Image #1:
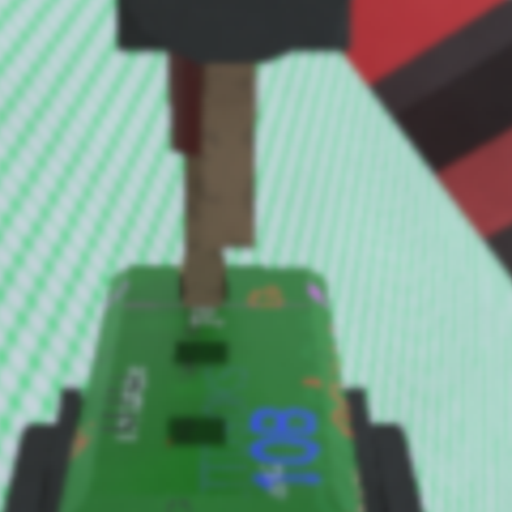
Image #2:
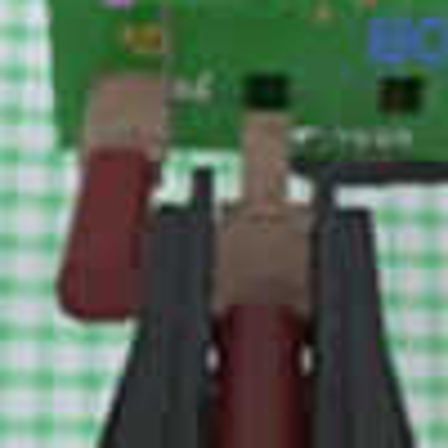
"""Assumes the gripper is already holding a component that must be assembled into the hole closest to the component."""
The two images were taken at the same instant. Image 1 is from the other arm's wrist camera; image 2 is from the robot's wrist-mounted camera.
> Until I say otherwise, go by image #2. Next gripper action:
Shift the component 2.6 mm away from the camera. Then push it straight in.
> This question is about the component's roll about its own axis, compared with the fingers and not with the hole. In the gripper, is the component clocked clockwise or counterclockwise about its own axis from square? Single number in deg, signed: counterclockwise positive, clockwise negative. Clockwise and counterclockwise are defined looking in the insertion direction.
0
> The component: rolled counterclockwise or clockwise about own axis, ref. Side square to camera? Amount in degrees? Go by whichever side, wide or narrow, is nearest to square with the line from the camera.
Can't tell exactly from this view: somewhere between 23° clockwise and 7° counterclockwise. A closer look or another angle would help.
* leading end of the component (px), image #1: (228, 240)
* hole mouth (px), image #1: (200, 353)
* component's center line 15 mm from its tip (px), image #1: (229, 81)
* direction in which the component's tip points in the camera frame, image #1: [0.00, 0.92, 0.40]
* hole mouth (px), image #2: (267, 92)
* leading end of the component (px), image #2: (265, 132)
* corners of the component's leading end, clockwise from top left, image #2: (242, 113), (288, 114), (287, 151), (242, 150)
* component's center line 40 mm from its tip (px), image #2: (258, 414)
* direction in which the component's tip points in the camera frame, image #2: [0.01, -0.55, 0.83]
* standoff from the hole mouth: 11.5 mm
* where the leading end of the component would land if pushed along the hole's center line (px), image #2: (266, 73)
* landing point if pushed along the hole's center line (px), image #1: (227, 353)
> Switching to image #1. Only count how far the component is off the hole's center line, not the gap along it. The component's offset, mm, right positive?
2.6 mm
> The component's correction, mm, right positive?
-2.6 mm
